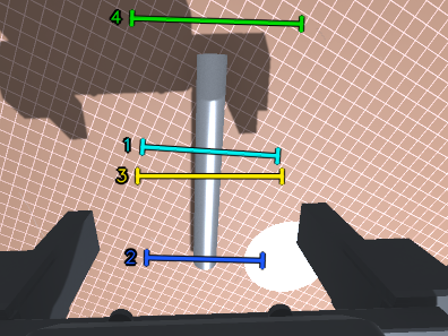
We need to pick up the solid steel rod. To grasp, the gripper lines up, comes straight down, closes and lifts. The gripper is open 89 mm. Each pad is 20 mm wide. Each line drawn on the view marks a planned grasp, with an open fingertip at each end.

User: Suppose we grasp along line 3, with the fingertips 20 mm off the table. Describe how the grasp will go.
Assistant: The fingers miss it, and close on air.
